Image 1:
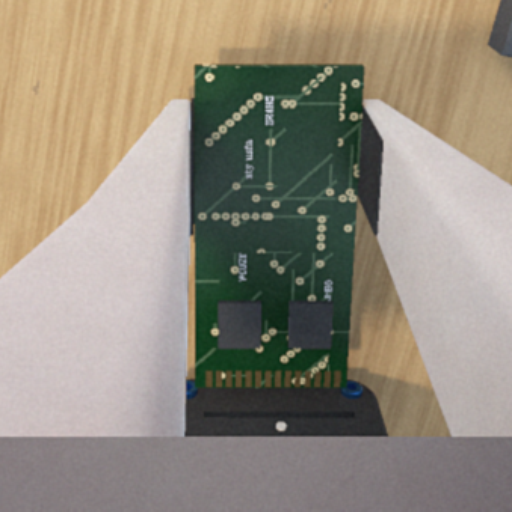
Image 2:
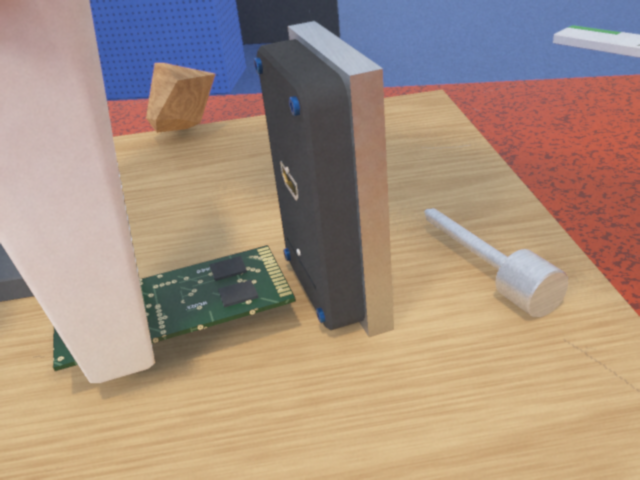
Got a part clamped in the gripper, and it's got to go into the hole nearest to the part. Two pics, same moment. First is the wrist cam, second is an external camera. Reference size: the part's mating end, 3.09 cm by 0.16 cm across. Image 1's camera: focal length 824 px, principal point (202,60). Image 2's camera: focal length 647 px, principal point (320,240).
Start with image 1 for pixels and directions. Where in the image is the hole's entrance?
(279,414)

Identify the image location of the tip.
(270,385)

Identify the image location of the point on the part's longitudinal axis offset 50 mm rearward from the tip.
(276,158)

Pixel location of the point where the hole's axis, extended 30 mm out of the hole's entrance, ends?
(283,285)

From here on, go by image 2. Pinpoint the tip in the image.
(281,271)

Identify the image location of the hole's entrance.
(300,262)

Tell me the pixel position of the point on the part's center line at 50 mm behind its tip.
(118,316)

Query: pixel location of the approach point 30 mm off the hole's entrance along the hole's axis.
(207,288)

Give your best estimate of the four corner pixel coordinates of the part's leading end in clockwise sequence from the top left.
(268,244), (295,297), (296,301), (268,248)

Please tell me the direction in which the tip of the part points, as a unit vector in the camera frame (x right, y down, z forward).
[0.94, -0.25, 0.22]

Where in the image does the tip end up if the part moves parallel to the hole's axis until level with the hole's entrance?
(302,265)

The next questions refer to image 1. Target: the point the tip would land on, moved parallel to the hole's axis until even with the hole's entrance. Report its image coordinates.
(269,414)

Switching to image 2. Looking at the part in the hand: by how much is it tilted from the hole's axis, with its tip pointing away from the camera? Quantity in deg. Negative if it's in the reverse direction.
0

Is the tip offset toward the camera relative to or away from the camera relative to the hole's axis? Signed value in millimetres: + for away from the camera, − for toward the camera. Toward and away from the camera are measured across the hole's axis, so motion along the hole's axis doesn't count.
-2
